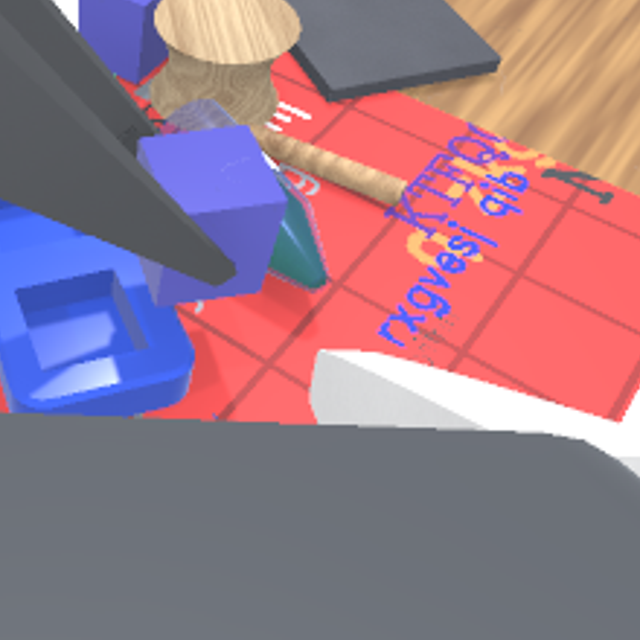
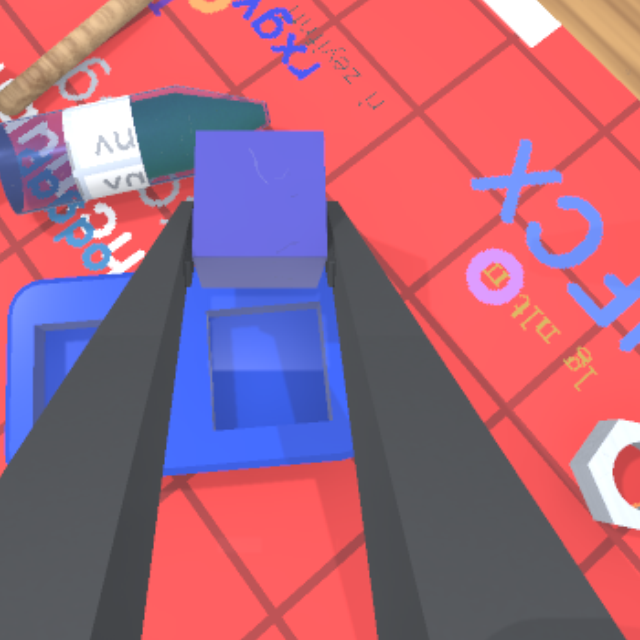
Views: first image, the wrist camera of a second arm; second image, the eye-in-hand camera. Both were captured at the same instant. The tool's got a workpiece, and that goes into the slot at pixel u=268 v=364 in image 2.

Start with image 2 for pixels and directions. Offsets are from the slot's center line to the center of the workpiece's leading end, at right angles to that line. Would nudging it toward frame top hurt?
Yes
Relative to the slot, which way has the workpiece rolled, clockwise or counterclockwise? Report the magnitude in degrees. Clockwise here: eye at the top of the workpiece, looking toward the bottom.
5° clockwise
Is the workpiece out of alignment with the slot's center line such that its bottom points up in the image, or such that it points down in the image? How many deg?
1° down
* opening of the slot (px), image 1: (79, 317)
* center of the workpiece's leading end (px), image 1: (192, 260)
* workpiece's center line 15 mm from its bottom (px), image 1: (202, 208)
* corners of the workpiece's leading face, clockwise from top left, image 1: (128, 230), (225, 217), (259, 292), (155, 307)
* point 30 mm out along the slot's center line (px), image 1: (84, 217)
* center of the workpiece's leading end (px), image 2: (259, 232)
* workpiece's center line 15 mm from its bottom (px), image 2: (259, 210)
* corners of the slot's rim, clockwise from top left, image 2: (205, 310), (320, 301), (332, 420), (213, 431)
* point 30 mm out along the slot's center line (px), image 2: (269, 345)
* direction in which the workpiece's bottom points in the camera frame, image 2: [0.00, 0.35, 0.94]
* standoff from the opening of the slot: 11.2 mm
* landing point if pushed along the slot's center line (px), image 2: (259, 246)
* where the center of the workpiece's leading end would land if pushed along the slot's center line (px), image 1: (185, 295)
